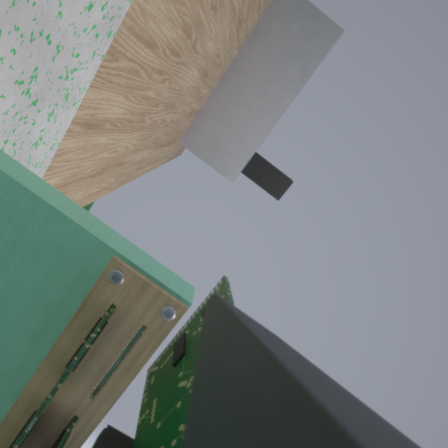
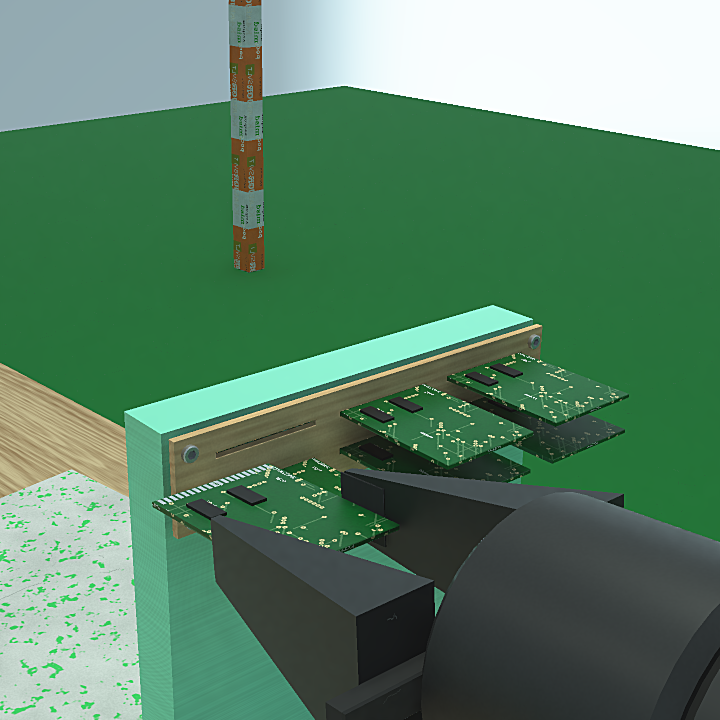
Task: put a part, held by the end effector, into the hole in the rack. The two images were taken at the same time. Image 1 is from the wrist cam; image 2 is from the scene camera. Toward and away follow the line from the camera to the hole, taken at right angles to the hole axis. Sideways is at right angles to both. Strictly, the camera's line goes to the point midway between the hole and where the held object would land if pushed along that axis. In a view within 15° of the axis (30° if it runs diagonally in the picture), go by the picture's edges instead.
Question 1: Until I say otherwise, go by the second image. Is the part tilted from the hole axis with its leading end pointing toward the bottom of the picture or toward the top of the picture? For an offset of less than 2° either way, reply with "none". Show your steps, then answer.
Leading end at (212, 484)
50 mm back along its center line: (316, 538)
If it were straight, that would be at (316, 550)
The difference has a component of 10.8 px toward the top of the picture
At about 3.73 px/mm, that's 10.8 / 3.73 = 2.9 mm
Its back end leans asin(2.9 / 50) = 3° that way, so its leading end points toward the bottom of the picture
=> Down

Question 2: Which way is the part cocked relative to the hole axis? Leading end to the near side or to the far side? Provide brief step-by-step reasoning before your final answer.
If it were straight, the part would be seen about 42° from end-on
It's seen about 40° from end-on
Its back end leans 42 - 40 = 2° to the near side, so its leading end points to the far side
=> Far side

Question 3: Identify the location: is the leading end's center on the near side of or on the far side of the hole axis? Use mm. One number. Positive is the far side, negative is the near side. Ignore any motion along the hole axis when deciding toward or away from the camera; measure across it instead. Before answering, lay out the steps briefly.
The second image: leading end at (212, 484), hole at (267, 438)
The first image: leading end at (186, 325), hole at (116, 363)
Let g be the gap along the axis, d the offset away from the second image's camera, and s the offset downward in the second image
s ≈ 21.4 mm
In the second image it looks -7.9 mm out along the axis: 0.69 g + 0.73 d - 0.03 s = -7.9
In the first image it looks 14.8 mm across the axis (right is positive): -0.77 d - 0.64 s = 14.8
Solving: g = 28.6 mm, d = -37.0 mm
=> -37.0

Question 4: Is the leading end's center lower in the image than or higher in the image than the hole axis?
Lower
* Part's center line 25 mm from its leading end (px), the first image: (184, 364)
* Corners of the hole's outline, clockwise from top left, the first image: (142, 324), (146, 327), (92, 399), (88, 397)
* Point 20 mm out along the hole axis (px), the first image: (104, 388)
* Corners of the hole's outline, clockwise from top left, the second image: (216, 453), (315, 420), (315, 425), (216, 458)
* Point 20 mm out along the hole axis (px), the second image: (303, 459)
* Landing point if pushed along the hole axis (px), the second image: (160, 451)
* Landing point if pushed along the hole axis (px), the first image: (191, 297)
